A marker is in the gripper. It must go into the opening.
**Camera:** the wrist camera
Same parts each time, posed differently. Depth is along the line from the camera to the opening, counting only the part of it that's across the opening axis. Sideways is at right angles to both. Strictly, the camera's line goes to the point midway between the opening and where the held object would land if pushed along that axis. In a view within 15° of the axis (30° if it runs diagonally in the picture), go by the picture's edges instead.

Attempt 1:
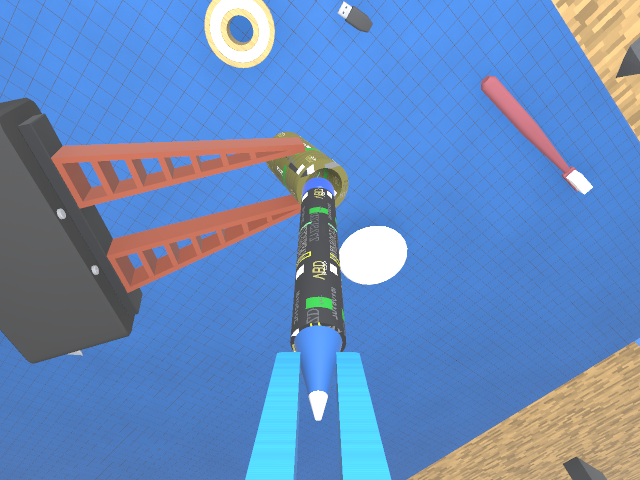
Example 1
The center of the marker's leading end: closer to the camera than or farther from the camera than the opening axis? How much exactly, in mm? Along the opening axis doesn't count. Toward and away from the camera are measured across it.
Closer, 3 mm
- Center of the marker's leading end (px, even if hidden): [318, 191]
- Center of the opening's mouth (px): [323, 188]
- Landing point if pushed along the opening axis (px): [316, 189]
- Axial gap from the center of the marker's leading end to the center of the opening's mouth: 3 mm

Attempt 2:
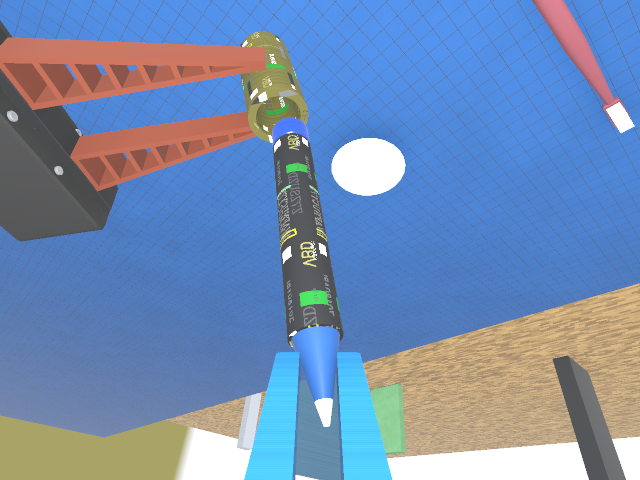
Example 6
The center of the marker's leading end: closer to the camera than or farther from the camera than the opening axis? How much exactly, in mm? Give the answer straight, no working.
Closer, 1 mm
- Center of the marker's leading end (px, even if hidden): [289, 132]
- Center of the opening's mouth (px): [278, 117]
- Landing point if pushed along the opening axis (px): [284, 113]
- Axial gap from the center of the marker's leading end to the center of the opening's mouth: 16 mm

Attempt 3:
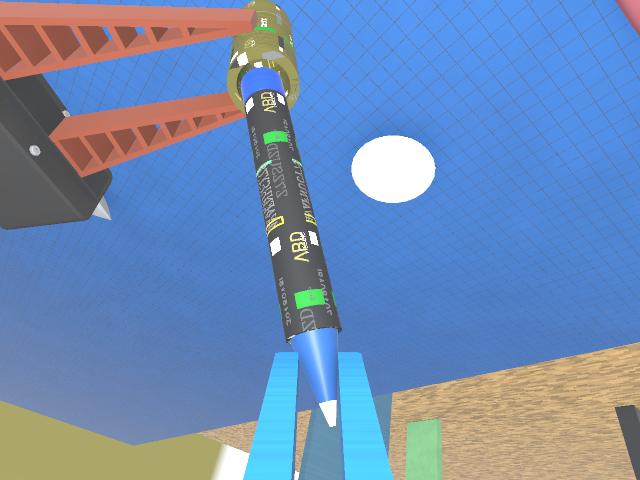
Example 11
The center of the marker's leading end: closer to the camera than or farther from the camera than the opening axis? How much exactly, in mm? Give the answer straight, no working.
Closer, 2 mm
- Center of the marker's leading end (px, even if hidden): [261, 83]
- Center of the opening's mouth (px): [263, 86]
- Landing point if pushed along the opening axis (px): [261, 80]
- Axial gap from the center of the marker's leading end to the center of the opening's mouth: 2 mm

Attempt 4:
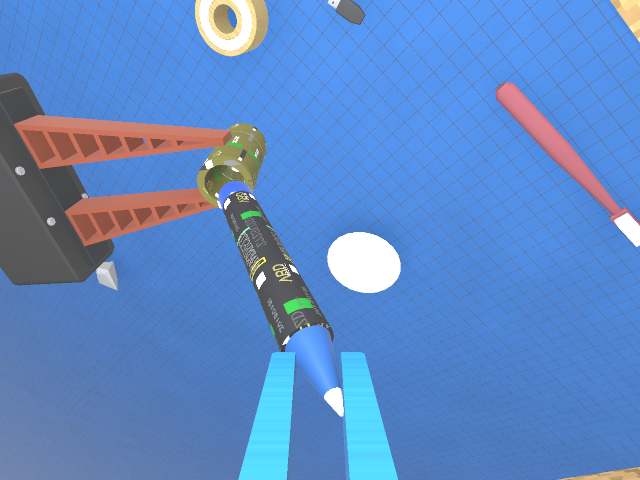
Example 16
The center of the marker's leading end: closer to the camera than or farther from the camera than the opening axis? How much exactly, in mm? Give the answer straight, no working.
Closer, 4 mm
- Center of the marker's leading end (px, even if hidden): [234, 195]
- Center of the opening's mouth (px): [225, 184]
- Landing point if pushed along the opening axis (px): [239, 184]
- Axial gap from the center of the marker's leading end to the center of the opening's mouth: 14 mm

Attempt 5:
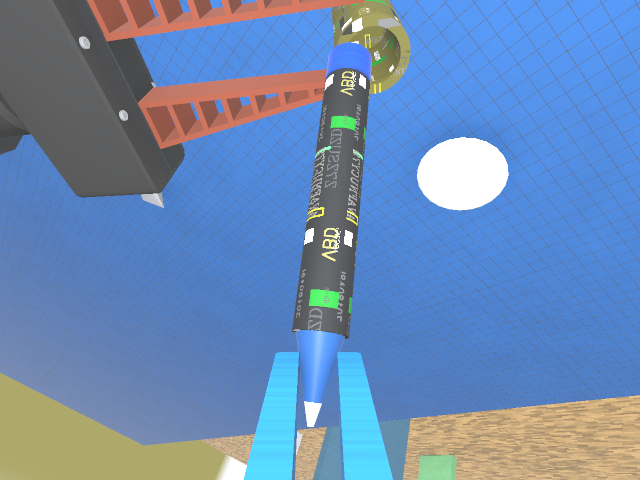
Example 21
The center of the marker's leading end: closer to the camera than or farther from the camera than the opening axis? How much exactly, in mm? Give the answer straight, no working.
Closer, 4 mm
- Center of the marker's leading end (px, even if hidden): [350, 58]
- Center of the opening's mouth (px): [372, 56]
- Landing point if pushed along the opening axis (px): [349, 52]
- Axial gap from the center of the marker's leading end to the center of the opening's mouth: 7 mm

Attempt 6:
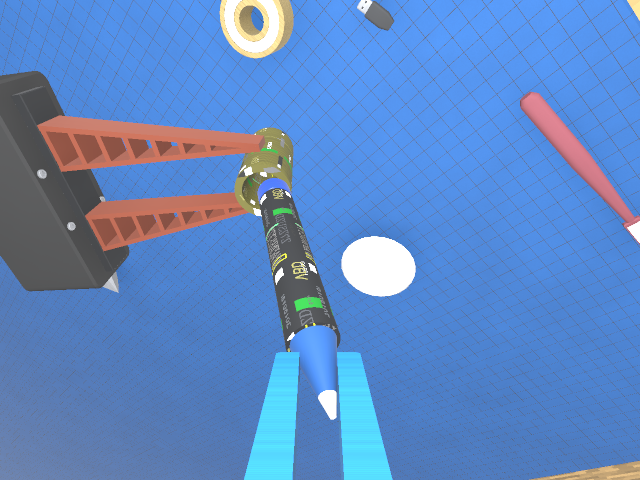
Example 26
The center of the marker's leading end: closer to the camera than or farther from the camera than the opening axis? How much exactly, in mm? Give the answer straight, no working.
Closer, 2 mm
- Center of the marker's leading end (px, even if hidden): [273, 192]
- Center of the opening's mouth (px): [263, 191]
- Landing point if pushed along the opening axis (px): [274, 189]
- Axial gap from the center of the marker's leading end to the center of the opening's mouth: 3 mm

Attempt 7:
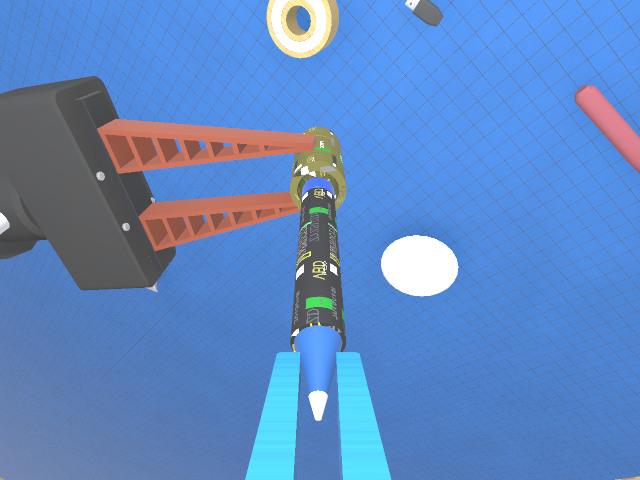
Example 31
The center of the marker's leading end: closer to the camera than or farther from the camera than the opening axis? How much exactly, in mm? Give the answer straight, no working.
0 mm
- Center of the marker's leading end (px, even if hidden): [318, 191]
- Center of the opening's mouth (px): [318, 190]
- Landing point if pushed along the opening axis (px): [318, 190]
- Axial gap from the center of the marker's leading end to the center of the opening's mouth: 1 mm

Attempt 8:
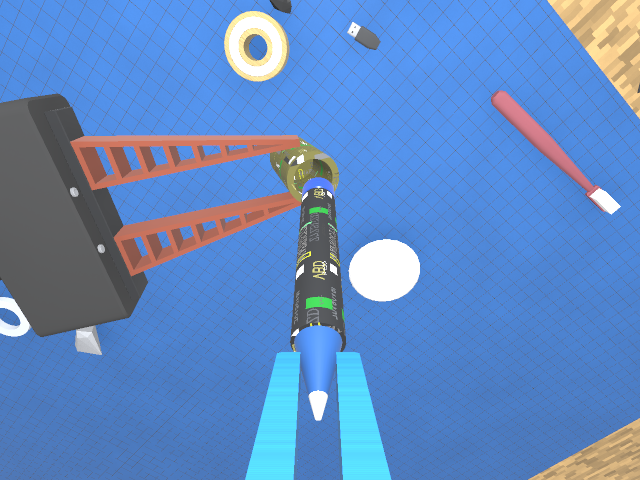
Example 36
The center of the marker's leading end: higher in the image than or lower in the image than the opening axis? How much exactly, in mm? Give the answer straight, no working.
Lower, 3 mm
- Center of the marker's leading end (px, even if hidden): [318, 191]
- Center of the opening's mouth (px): [313, 178]
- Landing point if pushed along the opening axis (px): [311, 184]
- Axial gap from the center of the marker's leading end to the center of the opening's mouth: 14 mm
